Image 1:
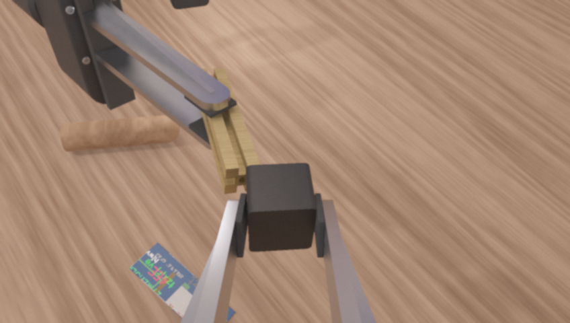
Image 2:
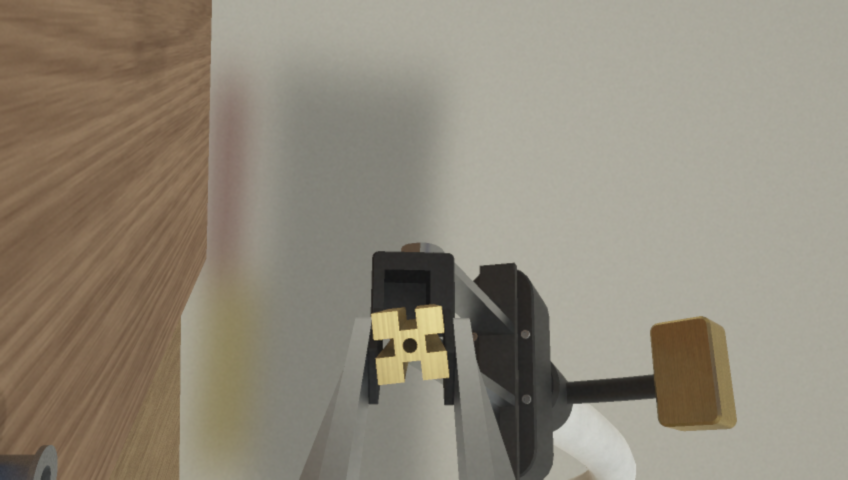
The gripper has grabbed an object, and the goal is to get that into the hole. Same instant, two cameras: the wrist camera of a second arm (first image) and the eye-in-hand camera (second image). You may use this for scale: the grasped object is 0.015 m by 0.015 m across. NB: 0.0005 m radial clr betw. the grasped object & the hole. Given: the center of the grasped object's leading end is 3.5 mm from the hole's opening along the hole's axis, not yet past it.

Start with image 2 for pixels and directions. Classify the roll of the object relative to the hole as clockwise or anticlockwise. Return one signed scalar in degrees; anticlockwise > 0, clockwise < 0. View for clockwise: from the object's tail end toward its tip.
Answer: +7
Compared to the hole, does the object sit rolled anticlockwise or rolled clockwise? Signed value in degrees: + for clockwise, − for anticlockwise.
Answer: -7
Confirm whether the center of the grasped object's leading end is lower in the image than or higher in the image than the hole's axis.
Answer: Lower
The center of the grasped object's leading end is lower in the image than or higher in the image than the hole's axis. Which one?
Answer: Lower
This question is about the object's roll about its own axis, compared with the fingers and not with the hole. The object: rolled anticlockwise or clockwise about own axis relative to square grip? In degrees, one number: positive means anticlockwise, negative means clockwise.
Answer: +7
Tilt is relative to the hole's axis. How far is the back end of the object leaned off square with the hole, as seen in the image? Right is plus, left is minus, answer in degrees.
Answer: -4°
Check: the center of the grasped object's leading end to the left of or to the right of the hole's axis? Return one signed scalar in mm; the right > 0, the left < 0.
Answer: +2.0
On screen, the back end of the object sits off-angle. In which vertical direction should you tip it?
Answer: Up
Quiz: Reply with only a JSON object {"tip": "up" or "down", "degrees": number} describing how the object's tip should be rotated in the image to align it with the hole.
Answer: {"tip": "down", "degrees": 12}
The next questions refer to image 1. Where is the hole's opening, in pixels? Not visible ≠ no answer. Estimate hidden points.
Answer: (273, 188)
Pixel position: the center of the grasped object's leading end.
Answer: (242, 180)
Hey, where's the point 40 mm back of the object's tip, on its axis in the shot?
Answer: (223, 123)
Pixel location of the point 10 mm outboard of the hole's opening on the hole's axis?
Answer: (271, 170)
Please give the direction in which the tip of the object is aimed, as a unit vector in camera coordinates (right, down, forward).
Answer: [0.29, 0.67, -0.68]
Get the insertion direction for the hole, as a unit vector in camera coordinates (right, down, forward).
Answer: [0.09, 0.74, -0.66]
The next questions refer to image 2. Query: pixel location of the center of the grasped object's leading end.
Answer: (413, 329)
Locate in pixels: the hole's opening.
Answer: (407, 292)
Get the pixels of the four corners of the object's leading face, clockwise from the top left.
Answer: (388, 309), (433, 304), (438, 349), (393, 354)
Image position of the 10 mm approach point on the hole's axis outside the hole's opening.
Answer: (409, 286)
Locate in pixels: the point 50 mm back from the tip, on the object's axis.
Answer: (411, 337)
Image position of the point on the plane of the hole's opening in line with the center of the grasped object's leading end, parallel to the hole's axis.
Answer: (413, 330)
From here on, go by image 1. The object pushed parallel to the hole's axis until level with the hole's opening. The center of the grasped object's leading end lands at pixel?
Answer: (242, 186)
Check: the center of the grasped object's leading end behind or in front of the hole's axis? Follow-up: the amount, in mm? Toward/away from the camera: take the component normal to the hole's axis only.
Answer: In front, 2.6 mm
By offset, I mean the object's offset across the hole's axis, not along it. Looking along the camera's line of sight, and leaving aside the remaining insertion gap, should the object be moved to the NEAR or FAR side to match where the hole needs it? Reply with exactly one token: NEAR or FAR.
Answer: FAR
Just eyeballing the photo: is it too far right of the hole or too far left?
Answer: It's too far left.
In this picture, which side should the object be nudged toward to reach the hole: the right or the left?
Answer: It should be nudged toward the right.
